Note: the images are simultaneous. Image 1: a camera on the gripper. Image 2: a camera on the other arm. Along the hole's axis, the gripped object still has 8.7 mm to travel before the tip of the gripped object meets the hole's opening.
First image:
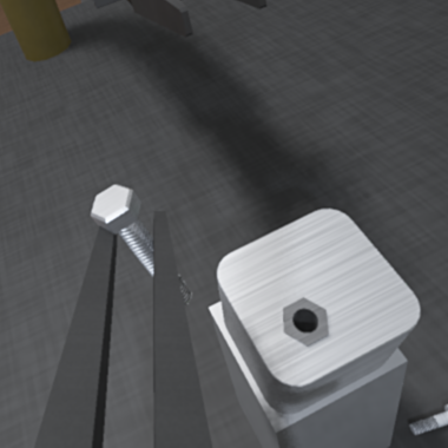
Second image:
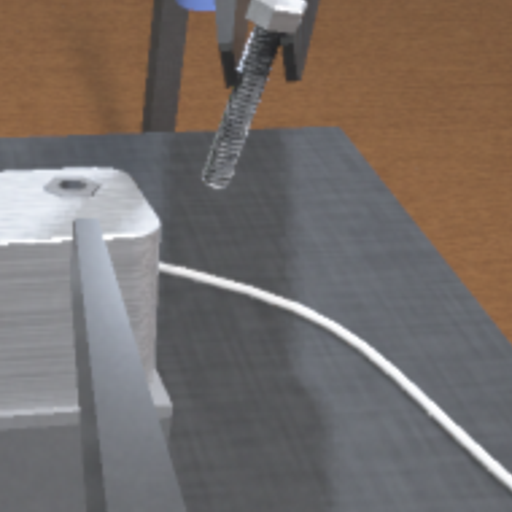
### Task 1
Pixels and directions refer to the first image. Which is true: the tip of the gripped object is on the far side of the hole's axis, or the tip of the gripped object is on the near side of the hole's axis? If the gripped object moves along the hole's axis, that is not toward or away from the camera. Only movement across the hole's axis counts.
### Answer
far side

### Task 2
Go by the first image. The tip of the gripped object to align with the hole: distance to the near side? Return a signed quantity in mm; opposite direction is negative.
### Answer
5.3

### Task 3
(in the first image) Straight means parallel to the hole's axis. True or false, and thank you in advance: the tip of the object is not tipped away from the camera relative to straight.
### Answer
True

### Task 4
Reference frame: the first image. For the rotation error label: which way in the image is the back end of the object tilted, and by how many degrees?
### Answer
Left, 15°

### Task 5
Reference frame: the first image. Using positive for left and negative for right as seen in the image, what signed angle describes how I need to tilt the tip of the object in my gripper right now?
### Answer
15°
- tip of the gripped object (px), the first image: (182, 297)
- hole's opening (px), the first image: (305, 320)
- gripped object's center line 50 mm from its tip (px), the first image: (119, 213)
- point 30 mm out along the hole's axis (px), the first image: (313, 287)
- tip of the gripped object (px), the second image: (214, 181)
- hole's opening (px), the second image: (72, 185)
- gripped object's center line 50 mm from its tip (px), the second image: (273, 18)
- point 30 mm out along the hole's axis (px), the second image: (73, 88)
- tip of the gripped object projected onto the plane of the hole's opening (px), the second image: (212, 210)
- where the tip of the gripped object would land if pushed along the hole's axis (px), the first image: (184, 306)

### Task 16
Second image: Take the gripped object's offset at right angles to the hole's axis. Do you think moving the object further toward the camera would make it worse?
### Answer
Yes

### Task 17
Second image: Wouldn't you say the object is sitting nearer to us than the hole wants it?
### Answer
Yes
